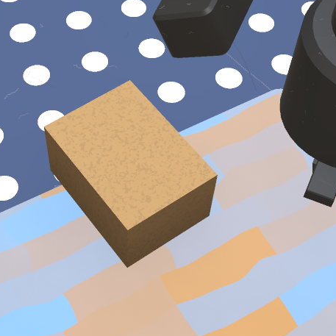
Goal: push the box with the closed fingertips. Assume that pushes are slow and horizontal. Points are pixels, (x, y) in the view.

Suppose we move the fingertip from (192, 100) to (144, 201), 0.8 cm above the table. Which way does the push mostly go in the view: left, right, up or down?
down

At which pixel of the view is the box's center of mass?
(128, 172)

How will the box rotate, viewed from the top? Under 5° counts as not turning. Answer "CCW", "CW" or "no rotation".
CW
